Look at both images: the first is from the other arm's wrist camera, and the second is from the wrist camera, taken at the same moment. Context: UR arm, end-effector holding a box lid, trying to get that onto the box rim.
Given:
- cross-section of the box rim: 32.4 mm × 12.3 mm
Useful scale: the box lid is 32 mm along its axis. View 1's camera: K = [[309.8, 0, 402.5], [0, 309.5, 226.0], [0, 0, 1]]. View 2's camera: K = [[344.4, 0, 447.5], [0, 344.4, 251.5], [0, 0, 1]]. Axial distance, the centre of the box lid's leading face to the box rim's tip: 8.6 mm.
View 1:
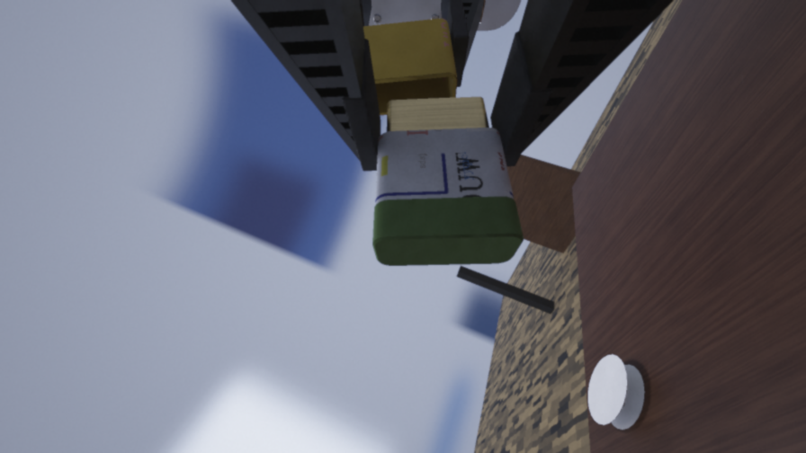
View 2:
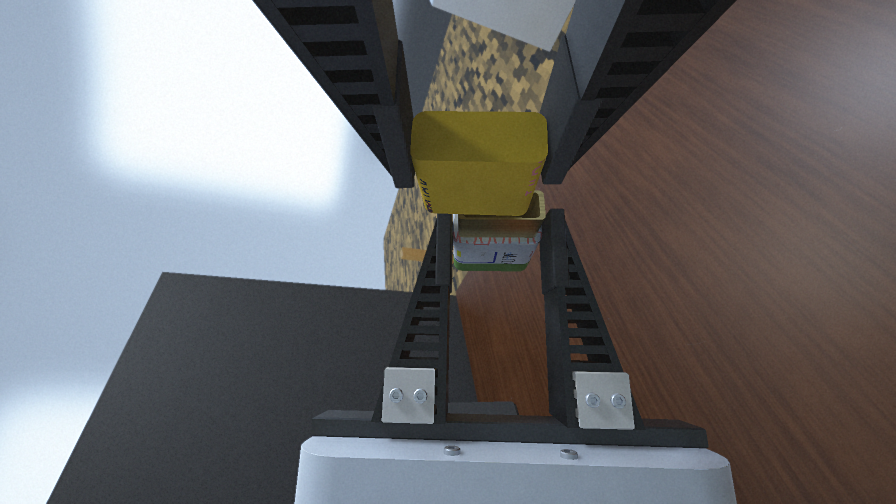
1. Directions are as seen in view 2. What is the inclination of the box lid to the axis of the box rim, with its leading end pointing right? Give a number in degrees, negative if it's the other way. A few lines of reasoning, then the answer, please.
Leading end at [476, 194]
30 mm back along its center line: [478, 140]
If it were straight, that would be at [480, 136]
The difference has a component of 1.7 px left
At about 3.69 px/mm, that's 1.7 / 3.69 = 0.5 mm
Its rear end leans asin(0.5 / 30) = 1° that way, so its leading end points right
Answer: 1

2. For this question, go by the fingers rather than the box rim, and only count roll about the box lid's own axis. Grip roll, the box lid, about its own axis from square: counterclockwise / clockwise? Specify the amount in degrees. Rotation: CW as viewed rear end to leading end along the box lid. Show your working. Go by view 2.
Across its leading end, its midline runs from [425, 193] to [527, 195]
Square in the fingers, that would run from [425, 196] to [527, 192]
So it's rolled about 5° clockwise
Answer: clockwise, 5 deg

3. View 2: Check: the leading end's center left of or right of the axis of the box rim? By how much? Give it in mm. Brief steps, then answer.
Leading end at [476, 194], box rim at [501, 204]
Gap along the axis ≈ 8.6 mm
Pushed straight on, it lands at [475, 206]
Its miss has a component of 25.4 px left
Scale that way ≈ 2.68 px/mm
Offset = 25.4 / 2.68 = 9.5 mm
Answer: left, 9.5 mm

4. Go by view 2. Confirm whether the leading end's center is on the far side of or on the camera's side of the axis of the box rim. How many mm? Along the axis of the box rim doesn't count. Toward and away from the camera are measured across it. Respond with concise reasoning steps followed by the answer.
View 2: leading end at [476, 194], box rim at [501, 204]
View 1: leading end at [406, 96], box rim at [434, 113]
Let g be the gap along the axis, d the offset away from view 2's camera, and s the offset to the right in view 2
s ≈ -9.5 mm
In view 2 it looks 1.8 mm out along the axis: 0.5 g + 0.87 d + 0.06 s = 1.8
In view 1 it looks 6.9 mm out along the axis: 0.65 g - 0.76 d + 0.03 s = 6.9
Solving: g = 8.5 mm, d = -2.2 mm
Answer: camera's side, 2.2 mm

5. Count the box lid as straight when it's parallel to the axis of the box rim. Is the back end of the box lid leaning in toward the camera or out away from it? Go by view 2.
toward

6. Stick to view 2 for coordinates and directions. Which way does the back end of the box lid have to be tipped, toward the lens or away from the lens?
Away from the lens

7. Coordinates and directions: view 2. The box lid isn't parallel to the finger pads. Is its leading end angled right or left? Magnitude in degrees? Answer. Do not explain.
right, 2 deg
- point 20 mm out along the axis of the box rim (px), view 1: [431, 77]
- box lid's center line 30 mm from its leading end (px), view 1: [404, 45]
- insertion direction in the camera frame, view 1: [0.00, 0.87, -0.50]
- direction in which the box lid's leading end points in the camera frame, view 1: [0.03, 0.89, -0.46]
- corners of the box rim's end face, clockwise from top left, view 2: [458, 190], [543, 190], [546, 219], [457, 219]
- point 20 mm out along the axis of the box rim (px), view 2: [507, 174]
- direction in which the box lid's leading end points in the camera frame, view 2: [0.06, 0.33, 0.94]
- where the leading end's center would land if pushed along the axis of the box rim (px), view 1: [406, 112]

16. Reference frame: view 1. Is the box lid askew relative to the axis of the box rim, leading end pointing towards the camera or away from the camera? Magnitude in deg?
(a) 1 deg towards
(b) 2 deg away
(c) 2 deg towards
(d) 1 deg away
b

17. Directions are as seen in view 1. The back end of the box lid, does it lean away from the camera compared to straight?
No

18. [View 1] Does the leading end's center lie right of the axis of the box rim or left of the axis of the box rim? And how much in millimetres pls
left, 9.7 mm
